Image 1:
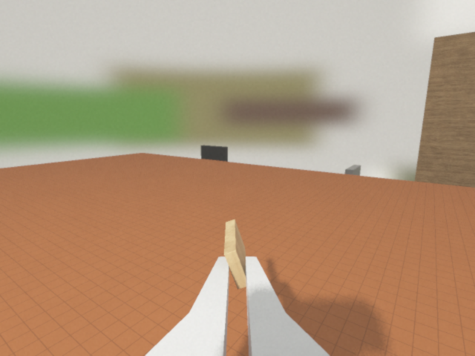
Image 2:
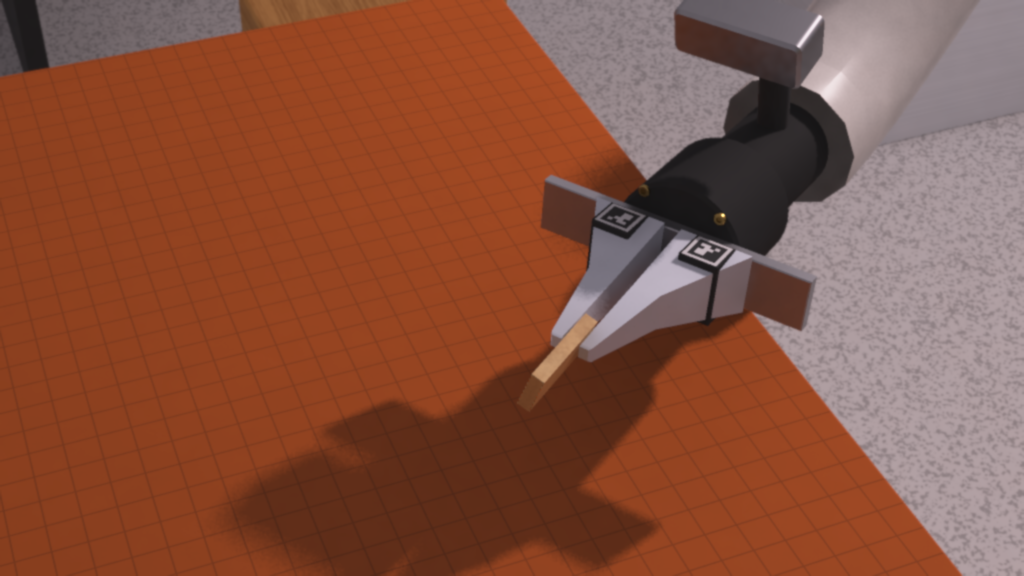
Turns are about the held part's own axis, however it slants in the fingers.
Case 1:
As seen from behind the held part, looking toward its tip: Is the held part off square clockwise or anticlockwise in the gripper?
anticlockwise
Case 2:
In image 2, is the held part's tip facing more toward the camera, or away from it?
toward
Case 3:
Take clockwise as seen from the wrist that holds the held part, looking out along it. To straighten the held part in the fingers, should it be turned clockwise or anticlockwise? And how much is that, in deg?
19° clockwise
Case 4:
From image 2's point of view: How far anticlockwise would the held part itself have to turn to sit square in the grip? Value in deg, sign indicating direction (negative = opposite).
19
